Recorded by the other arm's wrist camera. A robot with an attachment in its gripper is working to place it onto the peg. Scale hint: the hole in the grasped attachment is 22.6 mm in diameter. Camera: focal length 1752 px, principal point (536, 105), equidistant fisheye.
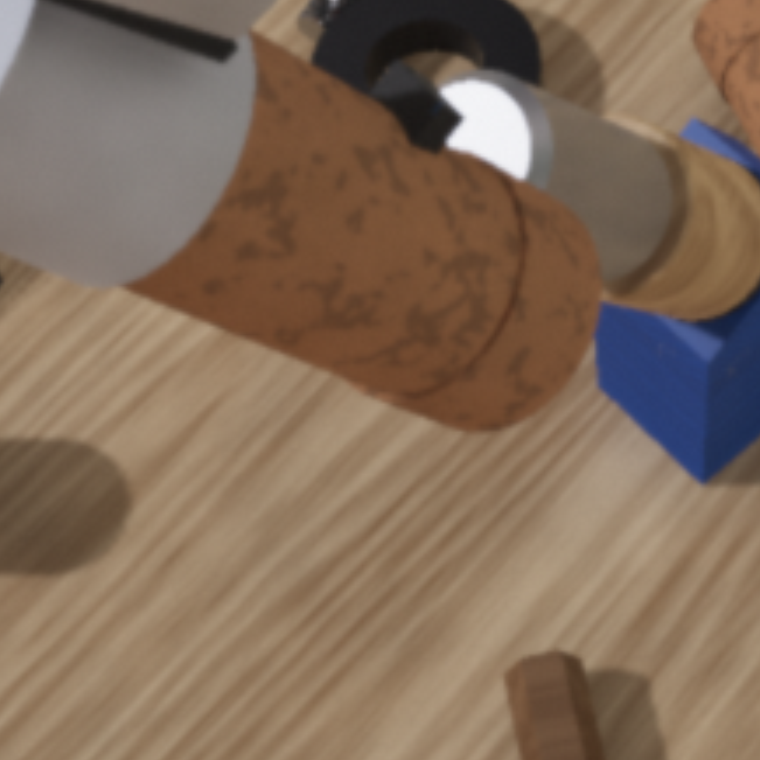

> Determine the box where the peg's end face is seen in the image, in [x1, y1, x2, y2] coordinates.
[401, 82, 528, 228]

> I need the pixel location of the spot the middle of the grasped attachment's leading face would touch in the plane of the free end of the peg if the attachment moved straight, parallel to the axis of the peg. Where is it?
(542, 320)

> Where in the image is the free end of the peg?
(463, 155)

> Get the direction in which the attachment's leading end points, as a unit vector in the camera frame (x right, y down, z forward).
[0.56, 0.37, 0.74]

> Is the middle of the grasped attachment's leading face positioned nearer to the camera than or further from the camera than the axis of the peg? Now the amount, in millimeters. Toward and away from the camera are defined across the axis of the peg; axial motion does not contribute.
15.8 mm nearer

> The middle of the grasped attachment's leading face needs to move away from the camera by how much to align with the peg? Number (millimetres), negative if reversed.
15.8

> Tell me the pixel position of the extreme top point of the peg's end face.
(483, 84)

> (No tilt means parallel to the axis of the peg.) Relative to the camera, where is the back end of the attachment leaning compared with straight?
Away from the camera

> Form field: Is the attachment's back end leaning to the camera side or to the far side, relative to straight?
The back end leans 10° to the far side.

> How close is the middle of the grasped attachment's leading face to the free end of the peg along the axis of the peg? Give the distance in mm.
10.4 mm

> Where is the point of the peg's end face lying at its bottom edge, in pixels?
(443, 226)

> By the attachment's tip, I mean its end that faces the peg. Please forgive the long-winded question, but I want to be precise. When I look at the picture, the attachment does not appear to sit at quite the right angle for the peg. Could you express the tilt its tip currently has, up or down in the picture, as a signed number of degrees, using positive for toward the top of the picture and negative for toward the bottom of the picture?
-8°

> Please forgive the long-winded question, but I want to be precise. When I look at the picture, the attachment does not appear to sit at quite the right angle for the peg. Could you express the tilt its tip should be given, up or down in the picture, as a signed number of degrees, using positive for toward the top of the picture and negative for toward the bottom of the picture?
+8°

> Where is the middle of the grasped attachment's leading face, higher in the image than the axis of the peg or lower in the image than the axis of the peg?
lower

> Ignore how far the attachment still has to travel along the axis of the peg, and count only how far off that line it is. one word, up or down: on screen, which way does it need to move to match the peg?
up

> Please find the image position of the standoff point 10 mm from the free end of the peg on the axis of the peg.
(417, 139)

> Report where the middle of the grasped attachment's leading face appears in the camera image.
(496, 310)
